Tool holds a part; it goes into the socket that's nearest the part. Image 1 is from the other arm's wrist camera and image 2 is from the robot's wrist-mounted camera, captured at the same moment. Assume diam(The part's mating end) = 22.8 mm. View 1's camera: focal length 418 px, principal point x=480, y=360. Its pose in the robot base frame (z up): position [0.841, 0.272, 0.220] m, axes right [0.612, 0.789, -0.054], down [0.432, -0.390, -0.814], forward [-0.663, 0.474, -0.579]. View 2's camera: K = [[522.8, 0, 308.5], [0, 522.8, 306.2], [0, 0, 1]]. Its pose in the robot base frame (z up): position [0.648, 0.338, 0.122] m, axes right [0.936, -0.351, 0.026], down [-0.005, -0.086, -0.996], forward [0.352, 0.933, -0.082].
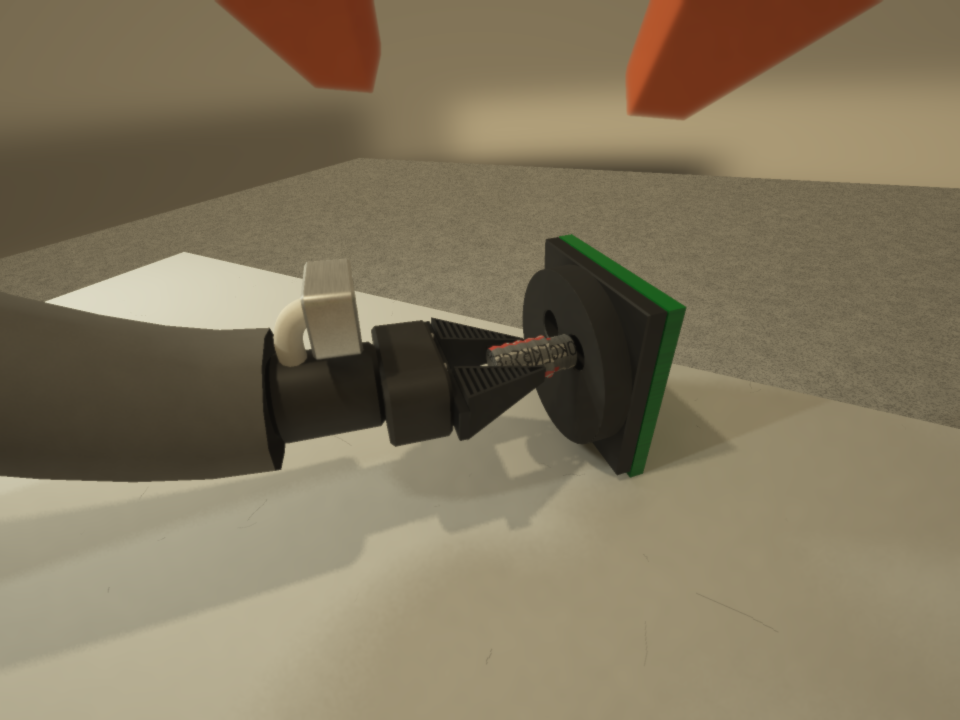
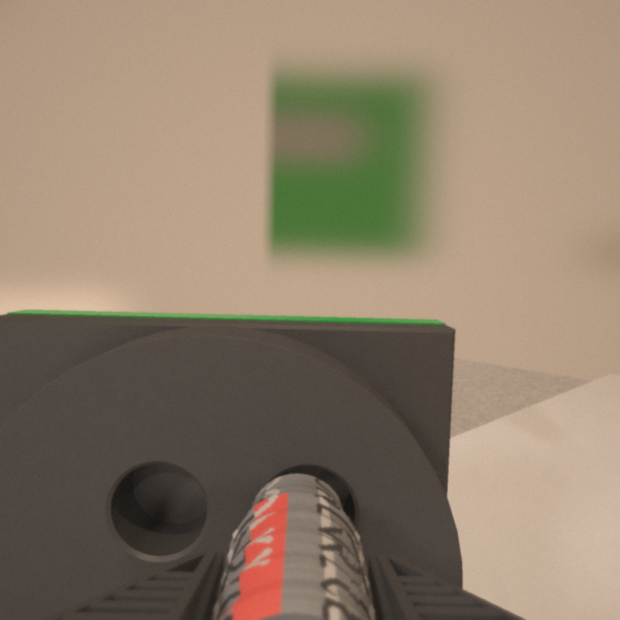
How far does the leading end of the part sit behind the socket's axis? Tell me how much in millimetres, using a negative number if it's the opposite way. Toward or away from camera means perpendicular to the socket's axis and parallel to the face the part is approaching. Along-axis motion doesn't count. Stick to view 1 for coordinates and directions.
1.5
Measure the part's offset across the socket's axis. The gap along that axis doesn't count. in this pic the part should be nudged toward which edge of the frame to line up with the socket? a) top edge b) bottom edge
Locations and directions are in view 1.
b
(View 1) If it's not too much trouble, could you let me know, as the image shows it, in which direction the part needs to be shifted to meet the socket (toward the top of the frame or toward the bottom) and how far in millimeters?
Toward the bottom of the frame, 2.3 mm
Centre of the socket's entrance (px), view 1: x=574, y=352
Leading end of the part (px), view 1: x=568, y=350
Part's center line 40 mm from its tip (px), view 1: x=512, y=364
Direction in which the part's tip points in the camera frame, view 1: [0.95, -0.22, 0.22]
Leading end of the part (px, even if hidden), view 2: x=297, y=517
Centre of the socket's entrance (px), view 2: x=307, y=515
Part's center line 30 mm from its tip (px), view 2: x=294, y=594
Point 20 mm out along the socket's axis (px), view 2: x=308, y=560
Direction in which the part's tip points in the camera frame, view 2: [-0.01, -0.08, 1.00]
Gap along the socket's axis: 2.9 mm
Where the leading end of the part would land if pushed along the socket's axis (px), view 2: x=297, y=511
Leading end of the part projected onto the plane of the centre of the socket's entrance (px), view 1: x=572, y=349
